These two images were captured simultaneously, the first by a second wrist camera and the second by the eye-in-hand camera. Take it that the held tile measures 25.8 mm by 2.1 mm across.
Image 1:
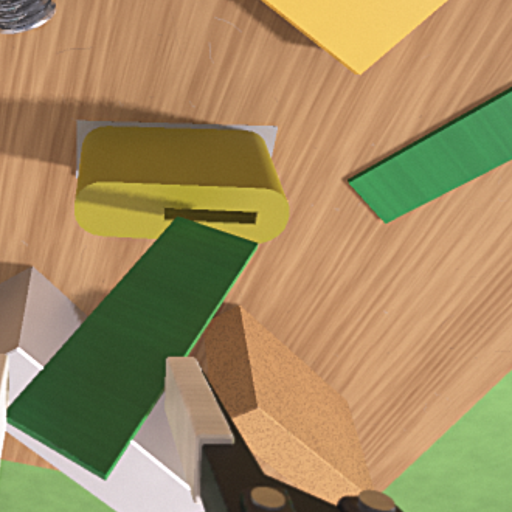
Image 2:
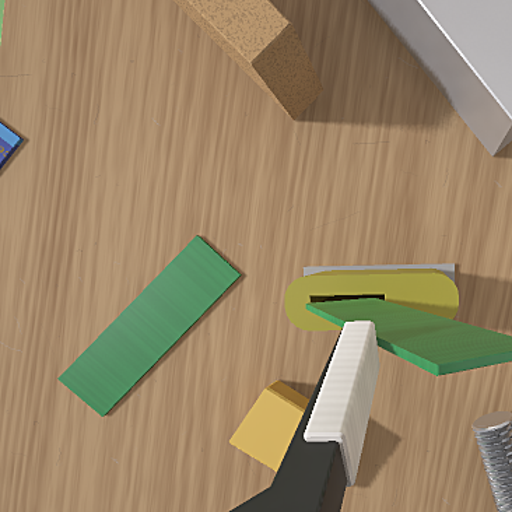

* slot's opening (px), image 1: (209, 216)
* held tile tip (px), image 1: (216, 231)
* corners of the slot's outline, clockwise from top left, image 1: (164, 208), (256, 212), (254, 224), (163, 220)
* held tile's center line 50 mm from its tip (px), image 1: (142, 328)
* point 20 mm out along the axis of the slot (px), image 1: (216, 256)
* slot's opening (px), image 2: (347, 301)
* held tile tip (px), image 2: (341, 303)
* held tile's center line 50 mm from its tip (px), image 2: (400, 325)
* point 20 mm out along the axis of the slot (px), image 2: (338, 308)
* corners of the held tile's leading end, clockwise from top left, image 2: (305, 303), (374, 297), (374, 303), (305, 309)
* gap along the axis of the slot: 8 mm
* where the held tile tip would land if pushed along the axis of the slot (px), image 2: (344, 300)
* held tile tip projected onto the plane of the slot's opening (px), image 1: (213, 217)
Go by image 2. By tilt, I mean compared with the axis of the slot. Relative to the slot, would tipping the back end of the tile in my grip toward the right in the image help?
No
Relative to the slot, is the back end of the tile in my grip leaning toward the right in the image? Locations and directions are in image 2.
Yes
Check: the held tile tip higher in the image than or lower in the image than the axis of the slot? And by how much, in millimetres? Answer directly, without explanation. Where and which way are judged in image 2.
0 mm
